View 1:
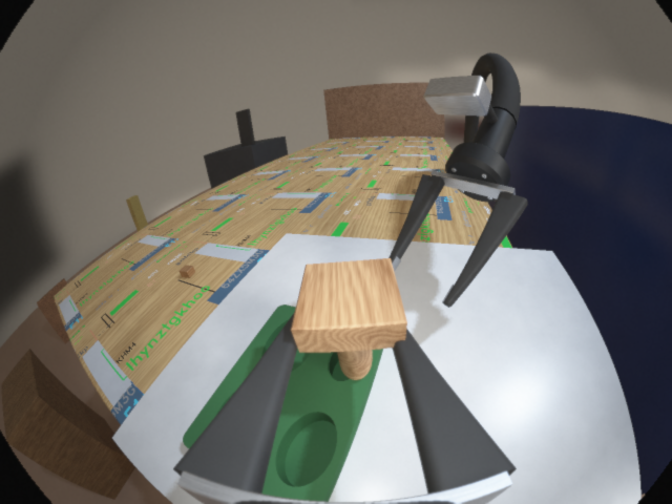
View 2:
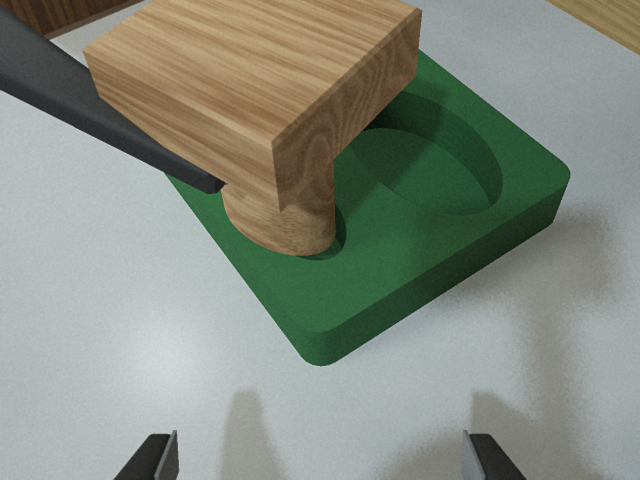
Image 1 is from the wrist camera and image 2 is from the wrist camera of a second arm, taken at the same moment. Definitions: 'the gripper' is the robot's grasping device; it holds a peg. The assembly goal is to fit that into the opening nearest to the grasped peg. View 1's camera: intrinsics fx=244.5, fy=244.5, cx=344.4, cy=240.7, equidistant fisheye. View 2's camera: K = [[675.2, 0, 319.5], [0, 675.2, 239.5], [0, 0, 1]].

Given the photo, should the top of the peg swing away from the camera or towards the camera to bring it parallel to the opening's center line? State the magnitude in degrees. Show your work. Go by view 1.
If it were straight, the peg would be seen about 33° from end-on
It's seen about 33° from end-on
Its top leans 33 - 33 = 0°
Answer: 0°

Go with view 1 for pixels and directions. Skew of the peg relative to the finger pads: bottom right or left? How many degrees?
Right, 5°

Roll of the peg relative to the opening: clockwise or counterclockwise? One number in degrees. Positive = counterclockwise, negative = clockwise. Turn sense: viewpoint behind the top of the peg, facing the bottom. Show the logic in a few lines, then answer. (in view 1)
Across its bottom, its midline runs from [339, 357] to [371, 355]
Matched to the opening, that would run from [340, 353] to [371, 360]
So it's rolled about 19° counterclockwise
Answer: 19

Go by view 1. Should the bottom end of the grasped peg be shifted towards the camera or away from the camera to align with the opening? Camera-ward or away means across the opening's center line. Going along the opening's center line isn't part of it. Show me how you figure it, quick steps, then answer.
View 1: bottom at [355, 357], opening at [346, 358]
View 2: bottom at [278, 216], opening at [298, 212]
Let g be the gap along the axis, d the offset away from view 1's camera, and s the offset to the right in view 1
s ≈ 6.8 mm
In view 1 it looks -0.3 mm out along the axis: 0.55 g + 0.83 d - 0.03 s = -0.3
In view 2 it looks -0.5 mm out along the axis: 0.64 g - 0.46 d - 0.62 s = -0.5
Solving: g = 3.9 mm, d = -2.7 mm
Answer: Away

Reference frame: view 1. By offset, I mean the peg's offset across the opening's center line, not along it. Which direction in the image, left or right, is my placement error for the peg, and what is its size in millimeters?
Right, 6.8 mm
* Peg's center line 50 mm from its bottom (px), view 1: [350, 311]
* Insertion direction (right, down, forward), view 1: [0.09, 0.87, 0.49]
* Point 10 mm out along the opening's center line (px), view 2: [296, 191]
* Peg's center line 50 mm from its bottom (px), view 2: [262, 89]
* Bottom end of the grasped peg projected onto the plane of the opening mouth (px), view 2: [279, 223]
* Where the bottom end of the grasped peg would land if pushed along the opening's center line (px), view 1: [355, 359]

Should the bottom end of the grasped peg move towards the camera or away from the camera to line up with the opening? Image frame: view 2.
Away

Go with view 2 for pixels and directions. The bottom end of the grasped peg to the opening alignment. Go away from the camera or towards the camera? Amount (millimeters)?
Away, 3.7 mm
